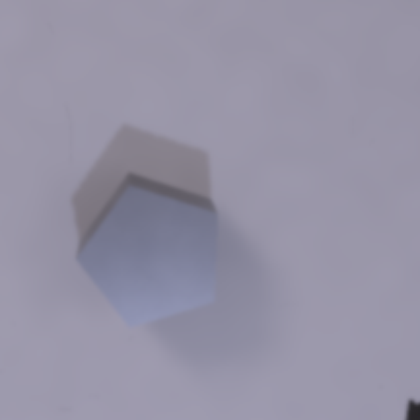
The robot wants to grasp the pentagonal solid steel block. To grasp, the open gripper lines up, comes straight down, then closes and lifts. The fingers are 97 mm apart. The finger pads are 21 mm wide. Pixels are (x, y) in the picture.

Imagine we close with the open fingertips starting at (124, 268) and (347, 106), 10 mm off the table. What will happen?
A finger hits the pentagonal solid steel block on the way in.
